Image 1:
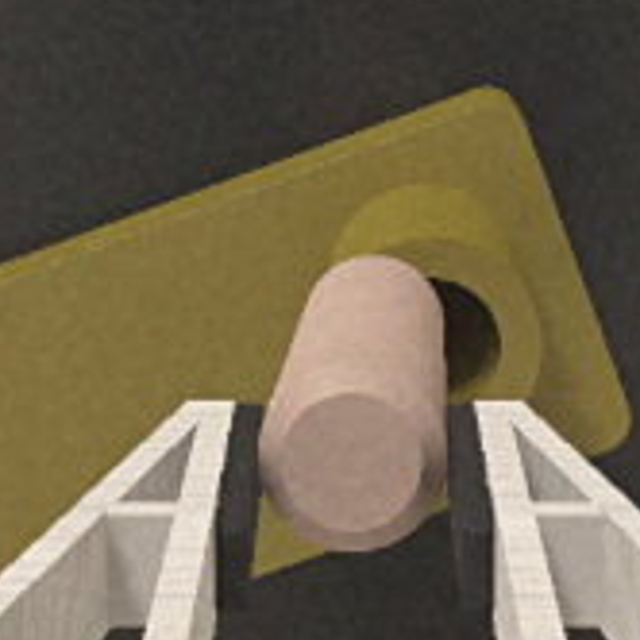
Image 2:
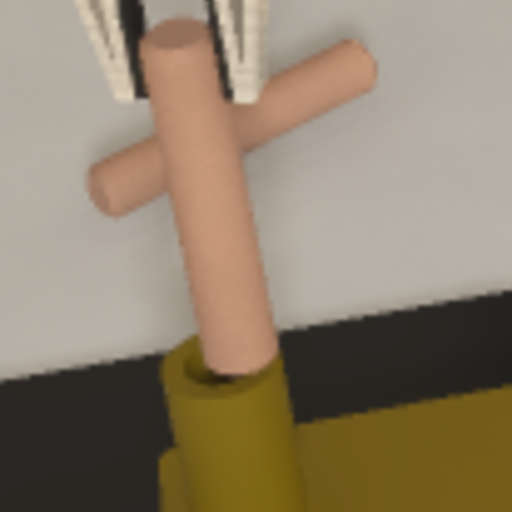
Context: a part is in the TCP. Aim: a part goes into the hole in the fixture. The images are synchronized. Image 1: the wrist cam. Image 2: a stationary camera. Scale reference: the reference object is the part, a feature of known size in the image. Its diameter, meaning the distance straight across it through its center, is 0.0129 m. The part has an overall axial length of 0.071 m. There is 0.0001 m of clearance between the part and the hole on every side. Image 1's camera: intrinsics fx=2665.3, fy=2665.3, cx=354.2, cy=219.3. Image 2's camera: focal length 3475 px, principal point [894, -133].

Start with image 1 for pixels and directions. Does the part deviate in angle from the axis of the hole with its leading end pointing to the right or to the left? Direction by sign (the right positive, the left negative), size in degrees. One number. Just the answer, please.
1
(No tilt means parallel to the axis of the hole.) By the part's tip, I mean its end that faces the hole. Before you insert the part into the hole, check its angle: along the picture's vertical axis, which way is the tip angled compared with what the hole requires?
Down
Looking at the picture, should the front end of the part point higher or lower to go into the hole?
higher
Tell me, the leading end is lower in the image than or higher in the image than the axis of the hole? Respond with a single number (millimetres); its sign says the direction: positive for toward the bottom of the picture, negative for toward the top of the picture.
-3.0
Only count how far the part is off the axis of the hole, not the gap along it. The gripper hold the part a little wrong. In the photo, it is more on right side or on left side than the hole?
Left side
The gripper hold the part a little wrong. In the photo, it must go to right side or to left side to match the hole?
Right side
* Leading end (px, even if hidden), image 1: [373, 322]
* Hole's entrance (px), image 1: [431, 346]
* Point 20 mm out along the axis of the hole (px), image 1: [435, 392]
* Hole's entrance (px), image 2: [220, 362]
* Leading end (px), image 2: [242, 357]
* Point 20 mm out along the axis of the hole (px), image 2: [202, 271]
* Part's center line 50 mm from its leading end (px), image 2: [196, 133]
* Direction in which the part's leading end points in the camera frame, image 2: [0.05, 0.84, 0.55]
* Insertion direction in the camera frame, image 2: [0.06, 0.87, 0.49]
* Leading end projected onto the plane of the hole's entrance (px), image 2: [245, 374]
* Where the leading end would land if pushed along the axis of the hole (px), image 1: [373, 315]
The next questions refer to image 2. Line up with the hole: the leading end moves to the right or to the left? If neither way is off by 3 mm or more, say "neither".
Left
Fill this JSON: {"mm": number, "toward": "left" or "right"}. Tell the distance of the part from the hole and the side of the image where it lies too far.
{"mm": 3.8, "toward": "right"}
